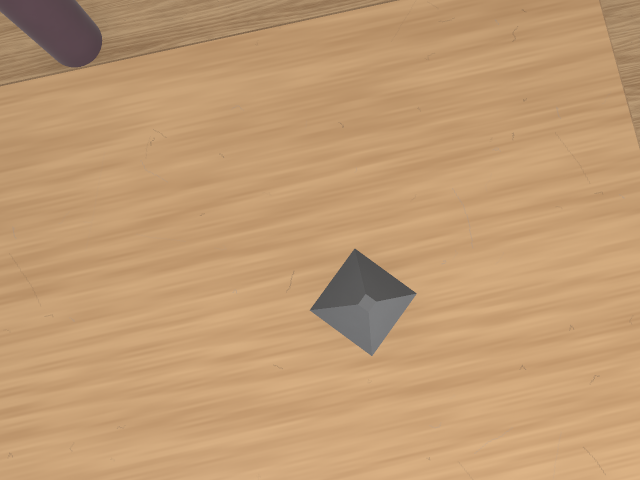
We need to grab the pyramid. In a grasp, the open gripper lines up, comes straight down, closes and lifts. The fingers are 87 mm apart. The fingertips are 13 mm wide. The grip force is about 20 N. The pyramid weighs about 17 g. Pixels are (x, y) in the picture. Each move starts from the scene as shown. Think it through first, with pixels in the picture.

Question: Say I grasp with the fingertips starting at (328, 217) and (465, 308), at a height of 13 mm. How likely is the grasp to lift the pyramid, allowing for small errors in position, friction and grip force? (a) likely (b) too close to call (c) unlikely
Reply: Way in: clear.
Between the pads: nothing. They close 8 mm to the side of it.
Answer: c

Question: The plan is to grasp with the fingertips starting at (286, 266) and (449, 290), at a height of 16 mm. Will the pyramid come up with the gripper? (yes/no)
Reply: Way in: clear.
The fingers overlap it by 8 mm from their tips.
They meet a corner or a slope.
That's too steep for friction to hold.
Answer: no
